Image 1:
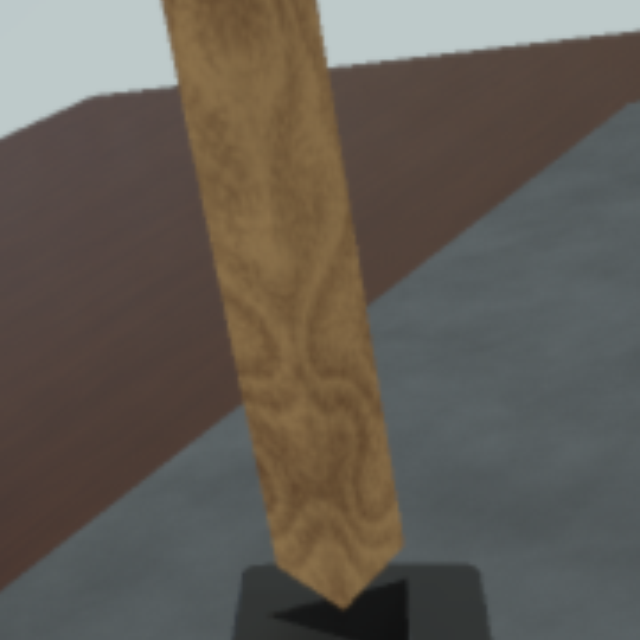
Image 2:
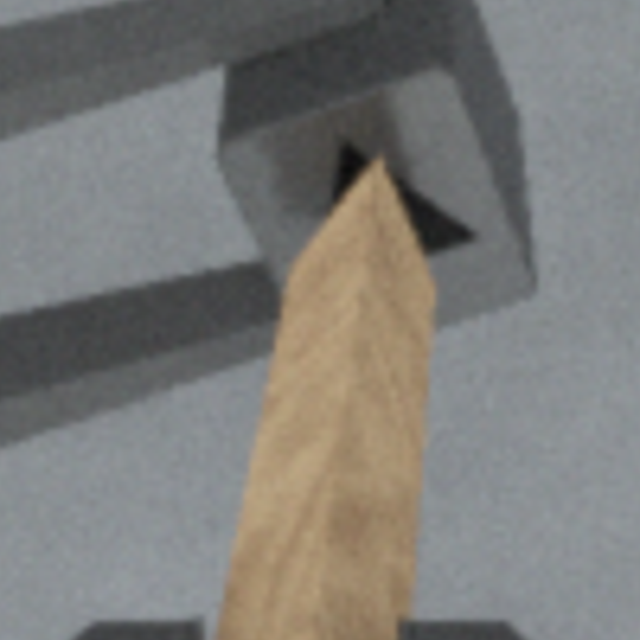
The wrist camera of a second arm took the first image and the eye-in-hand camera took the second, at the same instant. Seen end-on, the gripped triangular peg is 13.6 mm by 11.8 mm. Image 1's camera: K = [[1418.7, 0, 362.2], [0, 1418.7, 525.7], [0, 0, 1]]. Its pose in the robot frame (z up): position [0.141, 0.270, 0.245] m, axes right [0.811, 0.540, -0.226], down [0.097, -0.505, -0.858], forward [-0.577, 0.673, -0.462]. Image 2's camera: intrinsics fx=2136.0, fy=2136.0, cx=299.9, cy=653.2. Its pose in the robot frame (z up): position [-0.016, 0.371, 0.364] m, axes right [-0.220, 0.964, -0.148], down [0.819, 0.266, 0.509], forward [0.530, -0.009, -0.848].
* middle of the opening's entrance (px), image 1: [361, 614]
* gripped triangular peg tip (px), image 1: [341, 572]
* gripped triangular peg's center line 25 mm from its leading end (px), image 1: [299, 343]
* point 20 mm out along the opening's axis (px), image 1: [361, 437]
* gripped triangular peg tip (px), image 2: [368, 237]
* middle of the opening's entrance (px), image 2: [379, 224]
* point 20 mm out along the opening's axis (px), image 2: [379, 342]
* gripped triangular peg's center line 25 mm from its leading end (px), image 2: [352, 355]
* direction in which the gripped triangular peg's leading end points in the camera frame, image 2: [0.08, -0.56, 0.83]
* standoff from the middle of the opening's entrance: 5.2 mm
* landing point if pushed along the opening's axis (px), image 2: [368, 208]
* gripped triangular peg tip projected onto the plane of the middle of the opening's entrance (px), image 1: [342, 616]
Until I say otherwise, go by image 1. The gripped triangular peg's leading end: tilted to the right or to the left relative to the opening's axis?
right
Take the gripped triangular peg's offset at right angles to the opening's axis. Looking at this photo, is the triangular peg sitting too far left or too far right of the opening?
It's sitting too far left.
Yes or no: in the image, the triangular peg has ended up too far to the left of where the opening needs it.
Yes
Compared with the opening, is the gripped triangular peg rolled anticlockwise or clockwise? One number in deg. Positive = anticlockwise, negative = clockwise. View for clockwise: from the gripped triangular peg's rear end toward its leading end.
-28
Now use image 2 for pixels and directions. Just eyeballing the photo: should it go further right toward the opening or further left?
It should go further right.
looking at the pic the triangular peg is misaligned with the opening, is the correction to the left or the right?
to the right
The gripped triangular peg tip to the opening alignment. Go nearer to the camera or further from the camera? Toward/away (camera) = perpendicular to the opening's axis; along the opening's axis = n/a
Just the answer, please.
further
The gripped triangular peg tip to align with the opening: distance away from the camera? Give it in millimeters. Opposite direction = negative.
1.8
